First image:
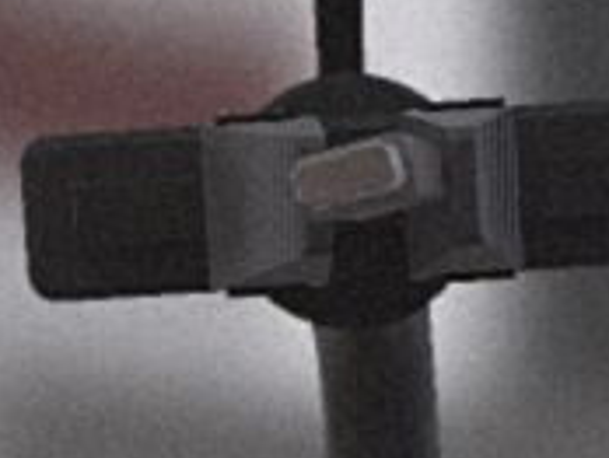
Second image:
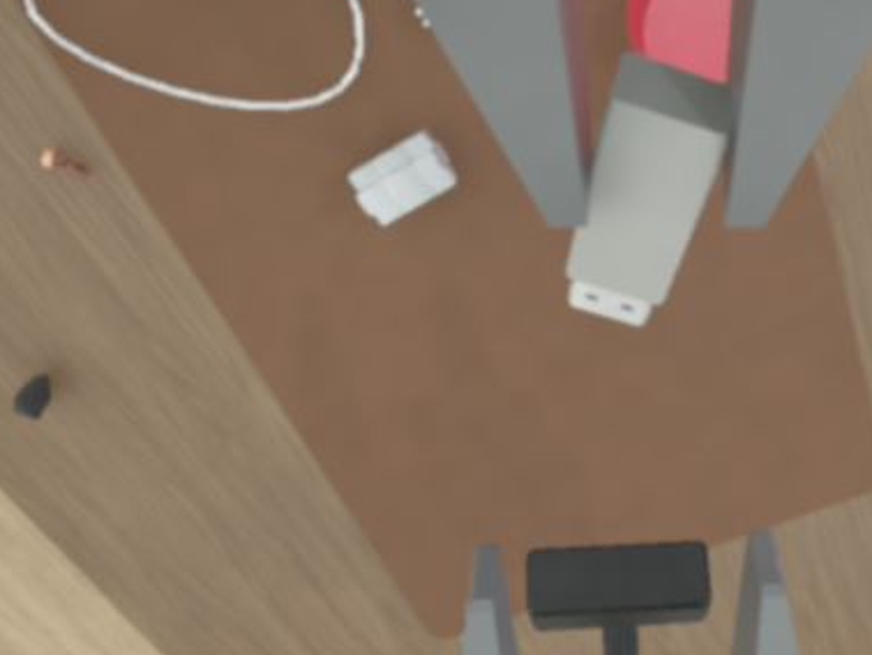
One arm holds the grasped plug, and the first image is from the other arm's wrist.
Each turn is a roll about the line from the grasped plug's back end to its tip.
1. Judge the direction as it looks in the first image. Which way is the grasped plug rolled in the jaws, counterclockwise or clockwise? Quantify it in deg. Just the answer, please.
11° counterclockwise

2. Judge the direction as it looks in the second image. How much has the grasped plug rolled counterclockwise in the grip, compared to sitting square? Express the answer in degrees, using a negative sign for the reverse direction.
-11

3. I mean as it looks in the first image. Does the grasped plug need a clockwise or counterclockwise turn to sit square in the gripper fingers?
clockwise
